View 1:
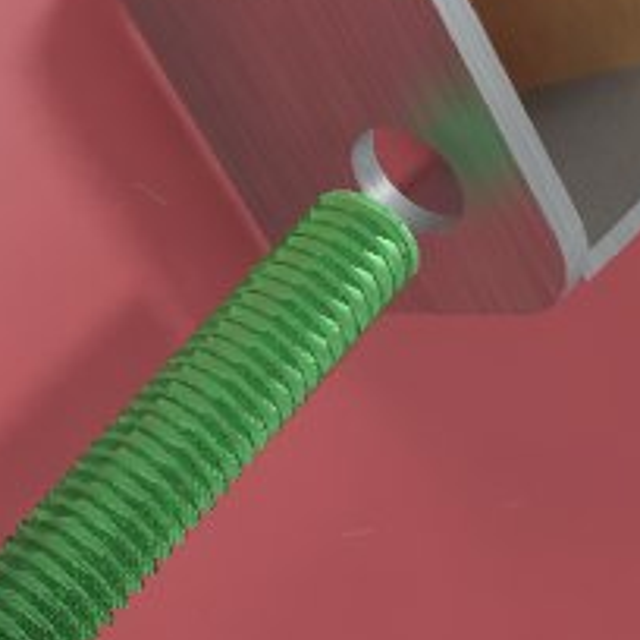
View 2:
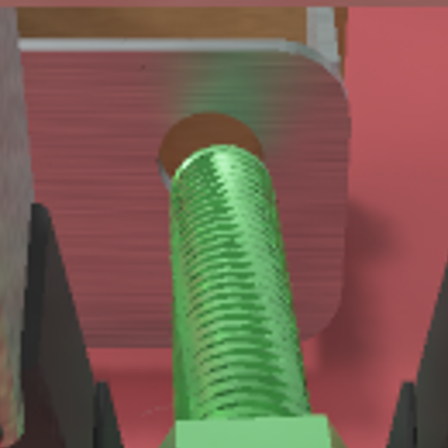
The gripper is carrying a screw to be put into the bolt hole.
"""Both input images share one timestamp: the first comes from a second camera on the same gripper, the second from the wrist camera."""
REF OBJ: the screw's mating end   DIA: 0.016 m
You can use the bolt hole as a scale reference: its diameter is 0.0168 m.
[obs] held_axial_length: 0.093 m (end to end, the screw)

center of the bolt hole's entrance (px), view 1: (406, 182)
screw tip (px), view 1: (366, 236)
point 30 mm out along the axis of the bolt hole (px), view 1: (246, 328)
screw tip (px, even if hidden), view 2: (222, 193)
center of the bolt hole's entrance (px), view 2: (211, 163)
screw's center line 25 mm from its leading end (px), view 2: (229, 271)
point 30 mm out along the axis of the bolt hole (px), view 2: (205, 266)
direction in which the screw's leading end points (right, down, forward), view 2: [-0.06, -0.63, 0.77]
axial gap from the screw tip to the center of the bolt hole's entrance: 8.7 mm
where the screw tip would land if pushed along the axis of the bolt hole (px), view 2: (223, 165)
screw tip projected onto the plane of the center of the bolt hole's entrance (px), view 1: (410, 195)
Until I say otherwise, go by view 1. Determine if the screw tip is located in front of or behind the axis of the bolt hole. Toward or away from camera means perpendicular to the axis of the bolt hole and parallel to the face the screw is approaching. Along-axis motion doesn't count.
behind
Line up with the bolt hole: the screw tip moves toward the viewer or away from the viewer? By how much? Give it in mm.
1.2 mm toward
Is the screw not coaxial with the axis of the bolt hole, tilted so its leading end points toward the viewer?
no
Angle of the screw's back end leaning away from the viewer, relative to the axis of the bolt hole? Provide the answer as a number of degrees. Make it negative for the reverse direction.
-2
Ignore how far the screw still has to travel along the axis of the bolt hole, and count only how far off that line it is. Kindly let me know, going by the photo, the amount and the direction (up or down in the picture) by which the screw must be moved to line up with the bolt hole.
Up, 1.6 mm
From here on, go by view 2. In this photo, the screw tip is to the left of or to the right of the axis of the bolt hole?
right
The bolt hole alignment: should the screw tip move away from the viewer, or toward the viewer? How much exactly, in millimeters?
0.3 mm toward
